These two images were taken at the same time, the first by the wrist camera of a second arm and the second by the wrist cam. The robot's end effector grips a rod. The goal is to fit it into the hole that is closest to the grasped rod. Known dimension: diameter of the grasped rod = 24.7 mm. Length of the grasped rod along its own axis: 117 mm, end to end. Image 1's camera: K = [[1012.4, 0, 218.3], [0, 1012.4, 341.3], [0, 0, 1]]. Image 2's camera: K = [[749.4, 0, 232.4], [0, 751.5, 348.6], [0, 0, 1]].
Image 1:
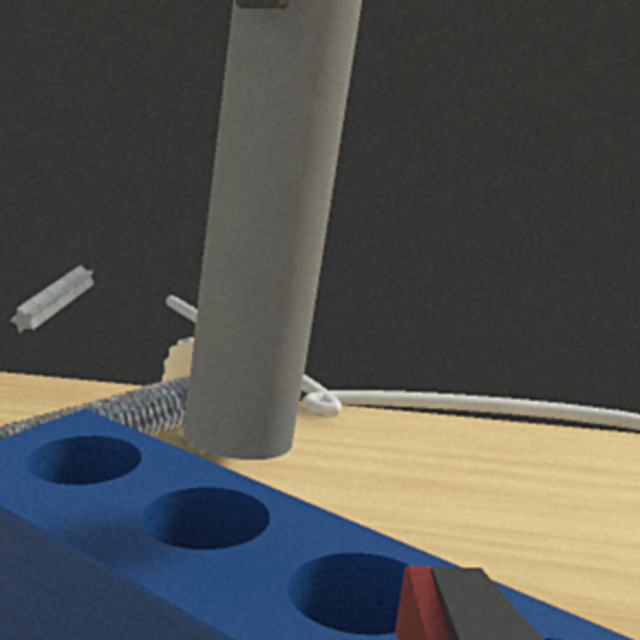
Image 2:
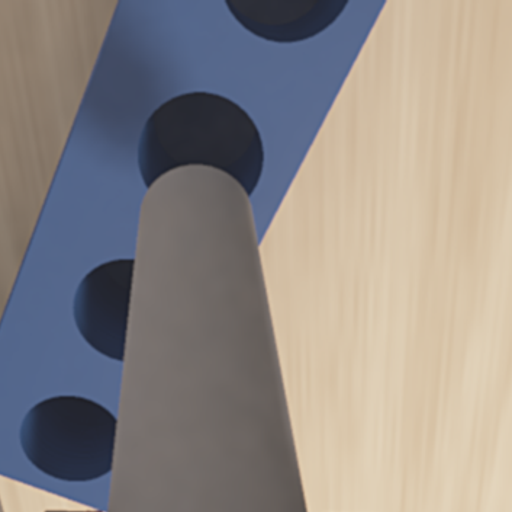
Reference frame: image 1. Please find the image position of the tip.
[237, 436]
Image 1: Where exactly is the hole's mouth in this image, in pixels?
[205, 516]
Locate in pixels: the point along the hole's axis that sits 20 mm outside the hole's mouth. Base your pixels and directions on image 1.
[204, 438]
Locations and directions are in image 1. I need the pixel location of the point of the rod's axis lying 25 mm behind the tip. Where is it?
[252, 330]
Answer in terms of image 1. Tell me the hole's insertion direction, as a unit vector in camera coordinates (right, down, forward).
[0.01, 0.95, 0.32]
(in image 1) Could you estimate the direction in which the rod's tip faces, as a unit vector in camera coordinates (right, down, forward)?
[-0.12, 0.94, 0.31]
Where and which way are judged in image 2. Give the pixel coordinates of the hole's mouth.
[200, 157]
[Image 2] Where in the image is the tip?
[196, 219]
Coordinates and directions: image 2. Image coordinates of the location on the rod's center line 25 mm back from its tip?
[198, 274]
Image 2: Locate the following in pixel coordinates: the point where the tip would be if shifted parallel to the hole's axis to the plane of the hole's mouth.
[199, 191]
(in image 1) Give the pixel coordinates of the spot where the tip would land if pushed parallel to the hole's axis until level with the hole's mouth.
[237, 522]
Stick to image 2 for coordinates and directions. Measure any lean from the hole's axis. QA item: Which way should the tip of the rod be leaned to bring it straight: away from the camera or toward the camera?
The tip should be leaned 6° away from the camera.
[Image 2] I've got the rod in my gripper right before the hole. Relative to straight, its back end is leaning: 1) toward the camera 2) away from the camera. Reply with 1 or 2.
2
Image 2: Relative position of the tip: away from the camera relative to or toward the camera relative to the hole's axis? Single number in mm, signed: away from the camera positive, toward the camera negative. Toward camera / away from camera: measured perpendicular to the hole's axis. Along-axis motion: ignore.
8
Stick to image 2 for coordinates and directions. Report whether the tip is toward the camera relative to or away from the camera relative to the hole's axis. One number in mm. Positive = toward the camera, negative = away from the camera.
-8
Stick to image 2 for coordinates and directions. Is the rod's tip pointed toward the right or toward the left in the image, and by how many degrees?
Toward the left, 4°
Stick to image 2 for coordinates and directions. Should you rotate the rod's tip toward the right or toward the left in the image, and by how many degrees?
Toward the right, 4°
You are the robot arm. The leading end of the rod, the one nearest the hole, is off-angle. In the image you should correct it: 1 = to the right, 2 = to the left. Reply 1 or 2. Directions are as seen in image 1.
1
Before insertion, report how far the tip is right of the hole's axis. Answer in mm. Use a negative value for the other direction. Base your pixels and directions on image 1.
8
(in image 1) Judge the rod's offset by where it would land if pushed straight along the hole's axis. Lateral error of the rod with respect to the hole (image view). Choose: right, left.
Right
